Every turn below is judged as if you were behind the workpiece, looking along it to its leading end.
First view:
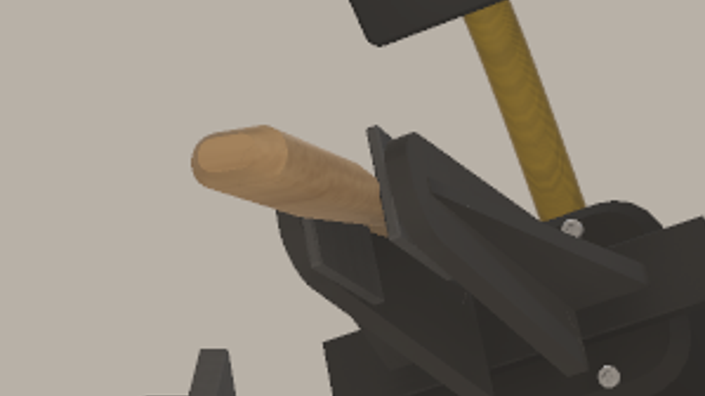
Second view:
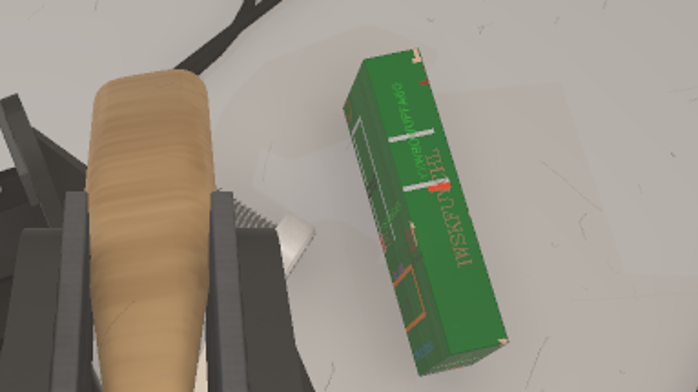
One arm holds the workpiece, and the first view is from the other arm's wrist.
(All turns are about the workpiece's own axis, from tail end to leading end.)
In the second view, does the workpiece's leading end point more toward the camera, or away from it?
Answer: away
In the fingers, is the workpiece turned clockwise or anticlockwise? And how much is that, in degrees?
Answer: 10.6 degrees anticlockwise
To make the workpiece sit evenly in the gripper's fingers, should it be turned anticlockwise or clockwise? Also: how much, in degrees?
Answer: 10.6 degrees clockwise
